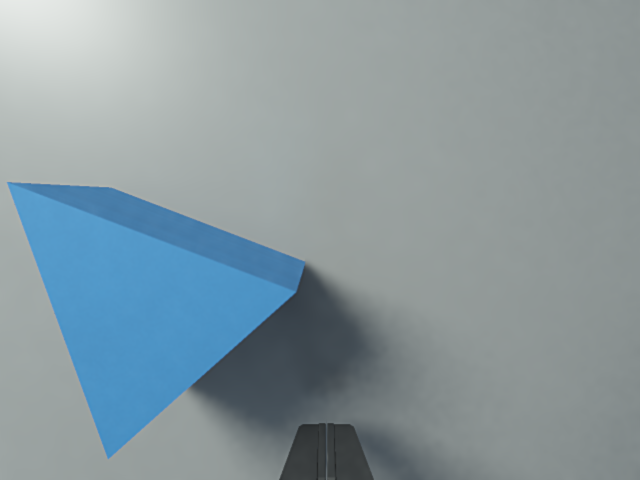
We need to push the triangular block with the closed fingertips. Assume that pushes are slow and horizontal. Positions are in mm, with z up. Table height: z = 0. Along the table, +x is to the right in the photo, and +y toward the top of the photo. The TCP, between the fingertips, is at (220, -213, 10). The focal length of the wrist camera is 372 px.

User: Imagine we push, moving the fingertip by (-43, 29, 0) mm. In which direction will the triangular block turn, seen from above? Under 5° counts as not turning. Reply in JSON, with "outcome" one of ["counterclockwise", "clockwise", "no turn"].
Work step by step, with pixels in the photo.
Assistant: The push goes from (326, 430) to (142, 313).
In the photo, it goes mostly left.
The center of mass is at (173, 292). Projected to the push's height, it's at (182, 286).
The push's line passes below the center of mass.
Pushing left, below the center of mass, turns it clockwise.
Answer: {"outcome": "clockwise"}

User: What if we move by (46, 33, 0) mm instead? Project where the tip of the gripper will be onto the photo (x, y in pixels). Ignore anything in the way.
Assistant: (529, 295)
